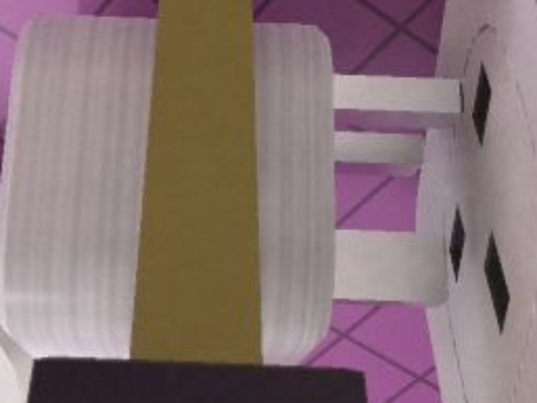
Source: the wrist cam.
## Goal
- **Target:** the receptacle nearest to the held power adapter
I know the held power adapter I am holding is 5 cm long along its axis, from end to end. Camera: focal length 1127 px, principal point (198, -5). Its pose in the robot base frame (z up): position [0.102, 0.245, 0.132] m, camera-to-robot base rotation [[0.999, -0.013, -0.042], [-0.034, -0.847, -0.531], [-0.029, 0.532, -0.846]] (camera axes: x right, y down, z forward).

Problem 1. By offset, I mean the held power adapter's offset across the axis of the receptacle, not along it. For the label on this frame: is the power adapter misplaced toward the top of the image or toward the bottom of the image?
Top
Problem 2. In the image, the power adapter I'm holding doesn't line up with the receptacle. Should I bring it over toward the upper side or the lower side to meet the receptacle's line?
lower
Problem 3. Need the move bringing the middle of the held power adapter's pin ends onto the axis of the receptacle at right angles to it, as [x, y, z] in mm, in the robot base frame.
[0.1, 3.5, 7.7]
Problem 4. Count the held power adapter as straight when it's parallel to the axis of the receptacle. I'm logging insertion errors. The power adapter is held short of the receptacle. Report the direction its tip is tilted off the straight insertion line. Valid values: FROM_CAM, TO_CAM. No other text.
FROM_CAM
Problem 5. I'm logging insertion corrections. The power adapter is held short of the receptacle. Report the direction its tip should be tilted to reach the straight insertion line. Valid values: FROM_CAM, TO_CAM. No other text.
TO_CAM
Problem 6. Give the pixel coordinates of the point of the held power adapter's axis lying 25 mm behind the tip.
(235, 199)
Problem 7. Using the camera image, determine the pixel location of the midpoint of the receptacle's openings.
(483, 232)
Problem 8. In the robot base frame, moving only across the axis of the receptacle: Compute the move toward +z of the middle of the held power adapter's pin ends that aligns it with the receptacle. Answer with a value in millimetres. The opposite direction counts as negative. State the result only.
7.7
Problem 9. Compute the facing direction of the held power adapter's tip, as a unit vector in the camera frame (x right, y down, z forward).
[1.00, 0.04, 0.00]
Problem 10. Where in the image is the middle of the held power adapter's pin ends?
(441, 208)
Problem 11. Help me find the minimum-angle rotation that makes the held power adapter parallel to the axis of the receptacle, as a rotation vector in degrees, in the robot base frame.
[0, -1, 2]
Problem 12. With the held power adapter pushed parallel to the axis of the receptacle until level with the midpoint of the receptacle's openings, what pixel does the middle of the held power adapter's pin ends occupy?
(467, 208)
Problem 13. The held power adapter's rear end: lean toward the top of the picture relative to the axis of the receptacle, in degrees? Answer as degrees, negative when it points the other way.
1
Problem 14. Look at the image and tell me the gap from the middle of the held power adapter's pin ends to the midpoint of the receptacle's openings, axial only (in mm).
3.1 mm
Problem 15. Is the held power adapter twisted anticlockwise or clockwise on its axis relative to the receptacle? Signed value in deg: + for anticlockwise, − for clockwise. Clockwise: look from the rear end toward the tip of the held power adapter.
-34
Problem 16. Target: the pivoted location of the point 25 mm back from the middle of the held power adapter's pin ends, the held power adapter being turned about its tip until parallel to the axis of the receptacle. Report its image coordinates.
(234, 203)
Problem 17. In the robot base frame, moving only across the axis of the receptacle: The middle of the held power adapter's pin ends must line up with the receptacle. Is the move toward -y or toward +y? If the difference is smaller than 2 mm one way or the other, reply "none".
+y
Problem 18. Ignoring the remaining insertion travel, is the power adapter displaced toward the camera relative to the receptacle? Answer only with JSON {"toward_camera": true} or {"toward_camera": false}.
{"toward_camera": false}
